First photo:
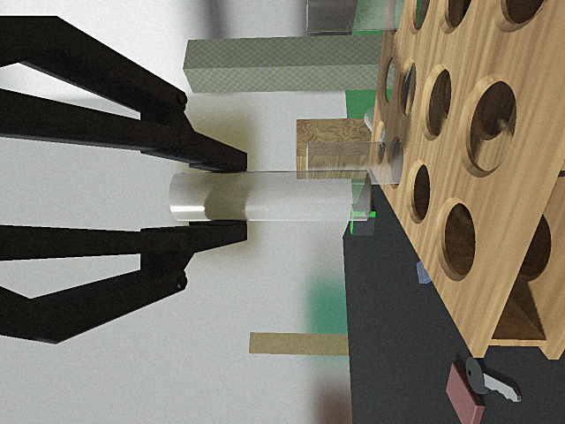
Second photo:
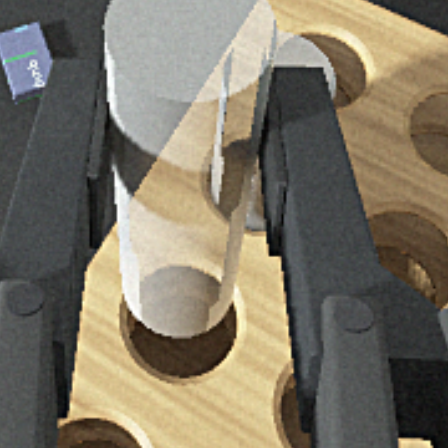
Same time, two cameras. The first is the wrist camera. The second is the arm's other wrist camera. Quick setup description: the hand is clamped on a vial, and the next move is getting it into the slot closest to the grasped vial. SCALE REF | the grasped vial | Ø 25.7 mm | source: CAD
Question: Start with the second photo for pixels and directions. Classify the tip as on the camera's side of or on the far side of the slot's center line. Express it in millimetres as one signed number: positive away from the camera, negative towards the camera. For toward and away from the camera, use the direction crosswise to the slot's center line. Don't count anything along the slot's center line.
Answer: 0.1

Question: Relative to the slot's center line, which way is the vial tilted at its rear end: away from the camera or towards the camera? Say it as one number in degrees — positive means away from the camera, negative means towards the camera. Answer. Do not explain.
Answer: 2

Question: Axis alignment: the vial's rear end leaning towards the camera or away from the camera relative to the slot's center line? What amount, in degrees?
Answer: Away, 2°
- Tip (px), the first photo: (367, 195)
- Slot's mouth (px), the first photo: (417, 192)
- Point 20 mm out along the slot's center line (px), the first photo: (376, 192)
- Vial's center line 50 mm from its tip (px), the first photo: (269, 196)
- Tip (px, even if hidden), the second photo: (178, 281)
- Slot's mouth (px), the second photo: (182, 316)
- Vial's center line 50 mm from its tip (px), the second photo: (182, 178)
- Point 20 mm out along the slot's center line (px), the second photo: (184, 289)
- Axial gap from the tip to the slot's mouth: 24.4 mm
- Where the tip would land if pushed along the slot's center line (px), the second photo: (176, 315)
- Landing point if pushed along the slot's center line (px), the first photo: (417, 195)

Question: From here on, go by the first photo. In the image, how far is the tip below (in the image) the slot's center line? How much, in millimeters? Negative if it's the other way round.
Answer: 1.6

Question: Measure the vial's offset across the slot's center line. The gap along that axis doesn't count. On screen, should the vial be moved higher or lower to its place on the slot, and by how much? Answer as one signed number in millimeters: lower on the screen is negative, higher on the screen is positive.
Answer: +1.6 mm
